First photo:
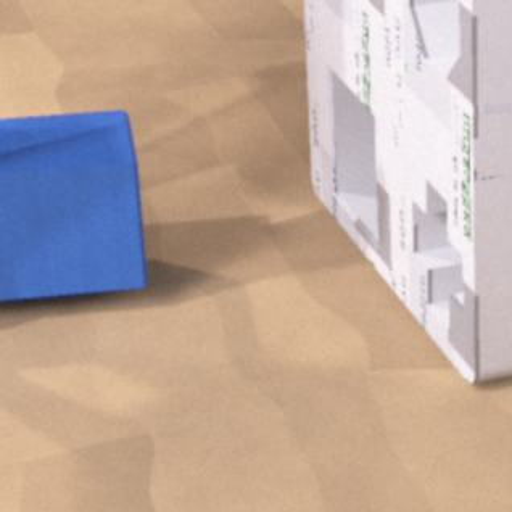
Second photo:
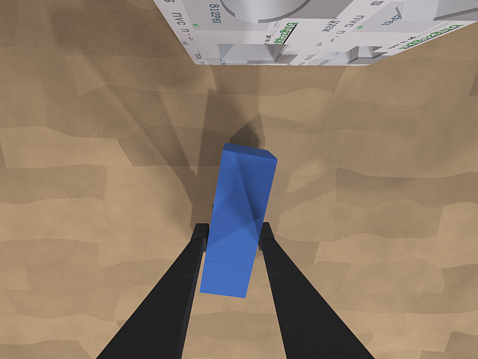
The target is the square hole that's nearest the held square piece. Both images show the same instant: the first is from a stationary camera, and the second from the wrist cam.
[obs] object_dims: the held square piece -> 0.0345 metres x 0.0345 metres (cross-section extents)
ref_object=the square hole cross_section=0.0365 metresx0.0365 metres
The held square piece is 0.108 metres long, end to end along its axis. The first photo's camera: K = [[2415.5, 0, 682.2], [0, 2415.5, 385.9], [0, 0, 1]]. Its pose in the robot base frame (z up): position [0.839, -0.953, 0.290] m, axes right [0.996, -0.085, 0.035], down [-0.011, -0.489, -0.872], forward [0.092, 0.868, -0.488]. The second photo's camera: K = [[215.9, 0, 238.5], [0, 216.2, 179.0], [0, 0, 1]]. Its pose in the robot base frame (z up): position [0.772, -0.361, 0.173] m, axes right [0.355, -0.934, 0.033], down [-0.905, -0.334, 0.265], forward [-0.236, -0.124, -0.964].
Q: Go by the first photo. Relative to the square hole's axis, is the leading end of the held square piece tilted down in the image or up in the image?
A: down
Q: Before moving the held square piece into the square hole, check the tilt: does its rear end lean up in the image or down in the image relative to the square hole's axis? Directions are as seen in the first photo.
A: up
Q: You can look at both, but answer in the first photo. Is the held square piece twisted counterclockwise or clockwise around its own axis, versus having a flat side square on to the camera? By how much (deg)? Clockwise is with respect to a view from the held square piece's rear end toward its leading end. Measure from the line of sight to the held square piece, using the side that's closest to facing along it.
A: clockwise, 25 deg
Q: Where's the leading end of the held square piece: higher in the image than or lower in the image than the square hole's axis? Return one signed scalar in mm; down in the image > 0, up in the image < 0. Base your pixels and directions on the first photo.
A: 1.9
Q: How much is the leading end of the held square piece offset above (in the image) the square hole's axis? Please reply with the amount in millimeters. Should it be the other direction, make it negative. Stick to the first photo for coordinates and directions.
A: -1.9
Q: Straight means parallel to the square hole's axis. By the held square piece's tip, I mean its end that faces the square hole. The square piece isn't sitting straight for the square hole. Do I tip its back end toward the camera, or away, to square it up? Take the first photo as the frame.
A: Toward
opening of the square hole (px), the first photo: (352, 156)
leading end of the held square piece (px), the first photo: (138, 197)
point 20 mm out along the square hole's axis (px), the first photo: (279, 167)
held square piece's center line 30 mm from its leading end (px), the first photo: (17, 206)
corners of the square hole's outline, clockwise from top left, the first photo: (327, 67), (373, 117), (377, 246), (332, 192)
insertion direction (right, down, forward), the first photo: [0.90, -0.18, 0.39]
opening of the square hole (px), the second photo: (249, 54)
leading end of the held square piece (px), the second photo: (248, 149)
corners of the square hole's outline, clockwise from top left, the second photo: (217, 44), (287, 45), (274, 62), (221, 62)
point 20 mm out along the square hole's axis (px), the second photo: (249, 90)
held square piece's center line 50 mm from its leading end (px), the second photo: (235, 215)
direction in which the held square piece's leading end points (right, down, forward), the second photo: [0.18, -0.95, -0.26]
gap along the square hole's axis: 57.6 mm
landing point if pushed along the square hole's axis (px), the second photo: (249, 55)
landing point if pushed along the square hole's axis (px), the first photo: (352, 163)
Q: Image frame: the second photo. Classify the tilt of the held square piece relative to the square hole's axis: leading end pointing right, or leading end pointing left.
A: right
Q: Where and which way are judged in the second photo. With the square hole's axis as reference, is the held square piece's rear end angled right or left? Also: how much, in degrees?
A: left, 11 deg
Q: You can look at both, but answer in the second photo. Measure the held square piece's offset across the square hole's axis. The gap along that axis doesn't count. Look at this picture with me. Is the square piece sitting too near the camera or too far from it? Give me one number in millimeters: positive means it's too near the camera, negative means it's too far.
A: -2.1 mm
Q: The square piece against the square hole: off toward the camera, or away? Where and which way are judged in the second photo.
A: away
